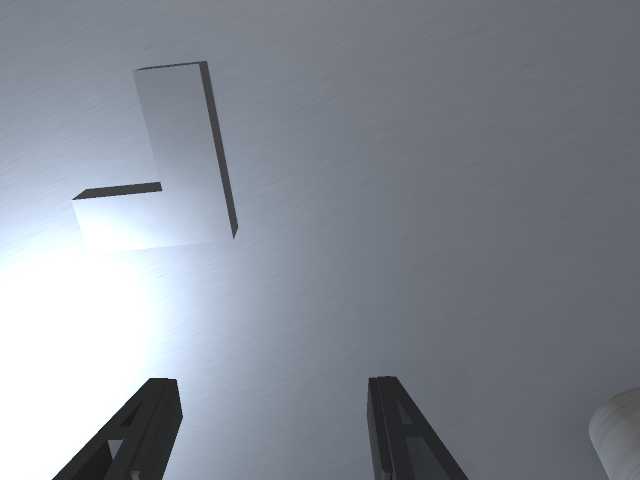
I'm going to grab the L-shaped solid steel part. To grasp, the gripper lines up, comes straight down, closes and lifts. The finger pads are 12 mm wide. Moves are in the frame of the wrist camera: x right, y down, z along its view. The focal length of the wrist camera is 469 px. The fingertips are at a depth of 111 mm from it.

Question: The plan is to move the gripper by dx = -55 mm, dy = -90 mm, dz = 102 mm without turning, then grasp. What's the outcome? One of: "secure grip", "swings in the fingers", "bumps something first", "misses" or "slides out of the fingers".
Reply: misses

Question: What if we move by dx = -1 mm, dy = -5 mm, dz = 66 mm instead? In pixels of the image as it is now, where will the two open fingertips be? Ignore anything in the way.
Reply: (230, 326) and (347, 325)

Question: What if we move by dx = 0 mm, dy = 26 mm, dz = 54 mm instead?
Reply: (226, 420) and (351, 419)

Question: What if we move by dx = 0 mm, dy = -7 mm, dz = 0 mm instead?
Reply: (180, 367) and (367, 365)

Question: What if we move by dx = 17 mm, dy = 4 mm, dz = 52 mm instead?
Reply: (273, 360) and (401, 359)
